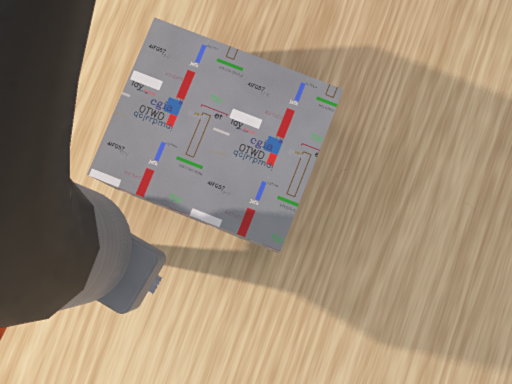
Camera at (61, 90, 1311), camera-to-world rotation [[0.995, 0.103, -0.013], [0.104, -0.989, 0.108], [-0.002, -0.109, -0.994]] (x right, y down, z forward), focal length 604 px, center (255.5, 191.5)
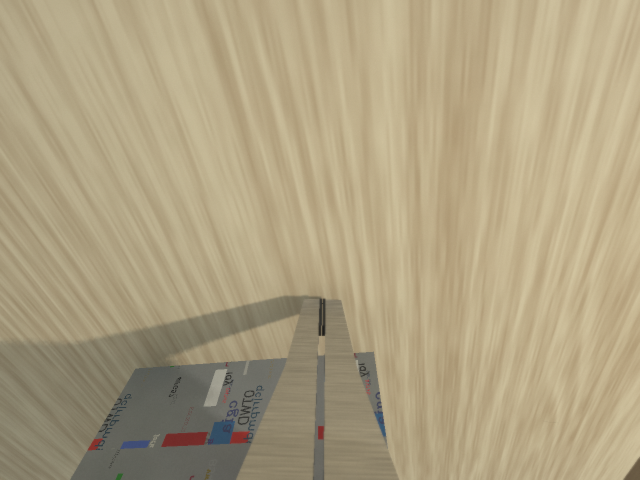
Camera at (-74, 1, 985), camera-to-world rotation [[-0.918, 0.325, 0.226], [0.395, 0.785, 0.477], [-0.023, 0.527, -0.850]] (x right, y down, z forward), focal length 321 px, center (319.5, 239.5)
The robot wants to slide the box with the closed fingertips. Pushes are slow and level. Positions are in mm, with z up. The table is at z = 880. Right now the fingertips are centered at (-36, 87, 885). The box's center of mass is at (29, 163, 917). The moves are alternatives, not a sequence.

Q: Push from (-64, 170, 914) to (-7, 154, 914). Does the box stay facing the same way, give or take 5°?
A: No

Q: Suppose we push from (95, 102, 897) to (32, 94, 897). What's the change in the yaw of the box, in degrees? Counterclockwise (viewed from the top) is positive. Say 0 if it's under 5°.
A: -33

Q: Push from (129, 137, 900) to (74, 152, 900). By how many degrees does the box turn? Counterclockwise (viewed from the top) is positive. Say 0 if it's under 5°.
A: 0

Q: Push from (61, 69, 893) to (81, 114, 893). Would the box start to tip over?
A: No

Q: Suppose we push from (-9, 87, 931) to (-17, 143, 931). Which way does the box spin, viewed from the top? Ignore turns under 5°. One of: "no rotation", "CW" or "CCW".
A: CW

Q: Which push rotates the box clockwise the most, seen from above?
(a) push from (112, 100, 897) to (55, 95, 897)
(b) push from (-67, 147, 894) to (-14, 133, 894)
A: (a)
